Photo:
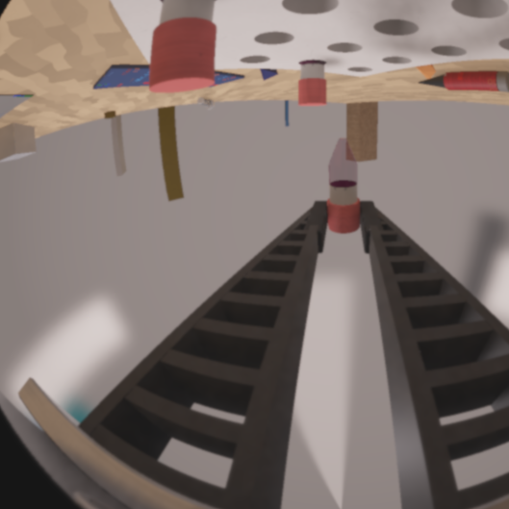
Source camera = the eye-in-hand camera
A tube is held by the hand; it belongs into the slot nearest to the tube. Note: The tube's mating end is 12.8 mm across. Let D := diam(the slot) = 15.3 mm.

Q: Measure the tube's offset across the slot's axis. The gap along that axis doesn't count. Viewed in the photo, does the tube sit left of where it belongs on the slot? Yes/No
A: Yes
